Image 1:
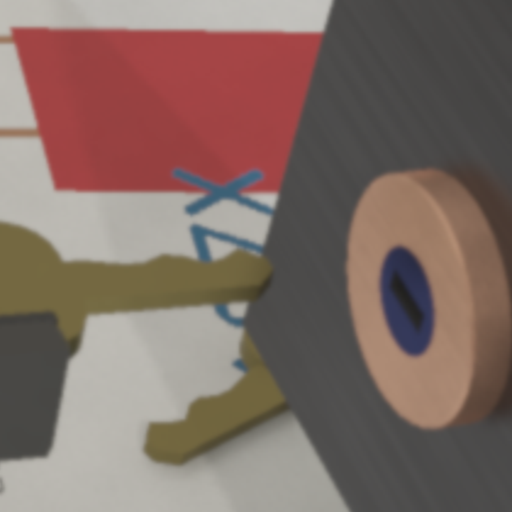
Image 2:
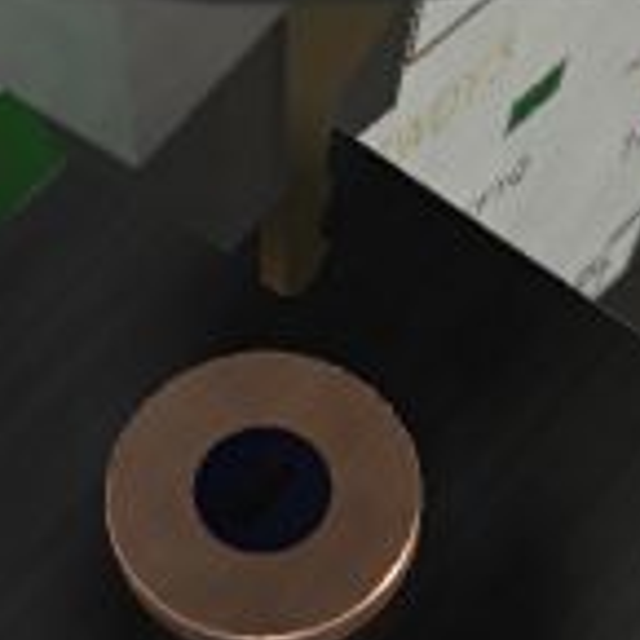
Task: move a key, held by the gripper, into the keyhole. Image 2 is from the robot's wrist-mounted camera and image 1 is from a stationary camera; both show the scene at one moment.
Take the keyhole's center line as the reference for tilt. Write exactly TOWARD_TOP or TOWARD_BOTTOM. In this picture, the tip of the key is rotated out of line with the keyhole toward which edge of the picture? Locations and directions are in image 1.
TOWARD_BOTTOM

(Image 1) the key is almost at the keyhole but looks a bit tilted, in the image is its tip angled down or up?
its tip is angled down.

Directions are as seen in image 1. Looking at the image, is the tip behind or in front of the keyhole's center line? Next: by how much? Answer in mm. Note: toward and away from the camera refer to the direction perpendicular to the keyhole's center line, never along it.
18.1 mm behind

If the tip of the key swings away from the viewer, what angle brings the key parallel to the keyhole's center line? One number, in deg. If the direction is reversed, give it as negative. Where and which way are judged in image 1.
2

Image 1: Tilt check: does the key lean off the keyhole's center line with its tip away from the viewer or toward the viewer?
Toward

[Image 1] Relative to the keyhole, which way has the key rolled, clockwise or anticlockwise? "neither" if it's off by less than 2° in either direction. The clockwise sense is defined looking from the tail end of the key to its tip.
Anticlockwise
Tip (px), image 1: (268, 272)
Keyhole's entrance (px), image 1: (407, 301)
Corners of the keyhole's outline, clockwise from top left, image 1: (395, 267), (425, 315), (419, 334), (389, 286)
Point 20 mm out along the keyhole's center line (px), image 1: (259, 320)
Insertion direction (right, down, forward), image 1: [0.97, -0.09, 0.23]
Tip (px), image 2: (296, 278)
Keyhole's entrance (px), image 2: (262, 489)
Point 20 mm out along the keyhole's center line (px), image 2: (252, 399)
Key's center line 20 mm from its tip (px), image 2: (298, 154)
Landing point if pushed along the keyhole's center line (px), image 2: (299, 324)
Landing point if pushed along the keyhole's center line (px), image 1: (334, 263)

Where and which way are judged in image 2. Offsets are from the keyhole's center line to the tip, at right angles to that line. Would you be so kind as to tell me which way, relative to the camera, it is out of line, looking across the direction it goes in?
Away from the camera

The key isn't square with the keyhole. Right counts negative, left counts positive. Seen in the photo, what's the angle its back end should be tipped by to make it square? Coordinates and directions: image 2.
2°

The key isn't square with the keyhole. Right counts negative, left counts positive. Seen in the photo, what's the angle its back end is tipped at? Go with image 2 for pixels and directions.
-2°
